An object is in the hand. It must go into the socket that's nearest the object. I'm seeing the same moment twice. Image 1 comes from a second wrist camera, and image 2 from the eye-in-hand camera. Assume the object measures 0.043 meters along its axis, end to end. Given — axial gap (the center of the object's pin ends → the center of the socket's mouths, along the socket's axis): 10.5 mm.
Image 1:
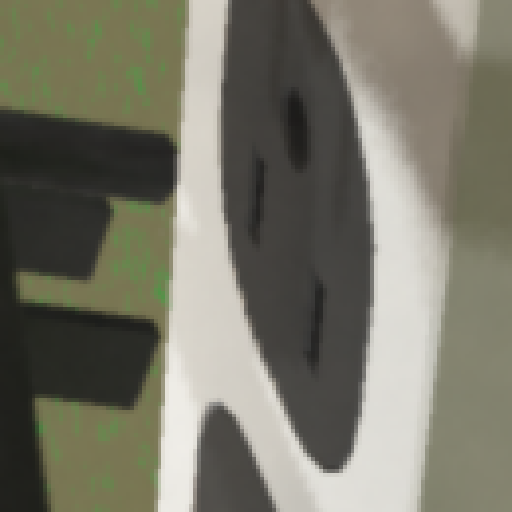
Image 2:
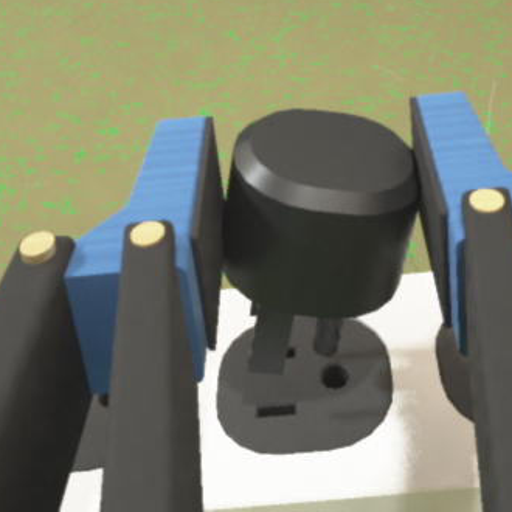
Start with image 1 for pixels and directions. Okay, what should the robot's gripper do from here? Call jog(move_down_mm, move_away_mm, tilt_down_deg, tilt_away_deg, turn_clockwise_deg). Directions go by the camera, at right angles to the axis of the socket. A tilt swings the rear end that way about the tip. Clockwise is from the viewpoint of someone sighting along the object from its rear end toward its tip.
jog(-2.2, 0.9, 11, 9, 1)
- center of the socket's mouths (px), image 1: (288, 197)
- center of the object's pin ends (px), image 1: (144, 240)
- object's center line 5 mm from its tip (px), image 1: (74, 230)
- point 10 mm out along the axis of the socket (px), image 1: (144, 206)
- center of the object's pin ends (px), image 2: (292, 345)
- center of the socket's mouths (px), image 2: (304, 378)
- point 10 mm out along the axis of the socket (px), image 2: (299, 337)
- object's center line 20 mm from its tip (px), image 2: (310, 258)
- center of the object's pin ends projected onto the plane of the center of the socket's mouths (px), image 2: (298, 387)
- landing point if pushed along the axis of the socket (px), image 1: (297, 230)

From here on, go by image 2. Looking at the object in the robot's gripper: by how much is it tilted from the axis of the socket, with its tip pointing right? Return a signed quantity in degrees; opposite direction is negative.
-14.0

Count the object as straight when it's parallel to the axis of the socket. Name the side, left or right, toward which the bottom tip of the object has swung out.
left
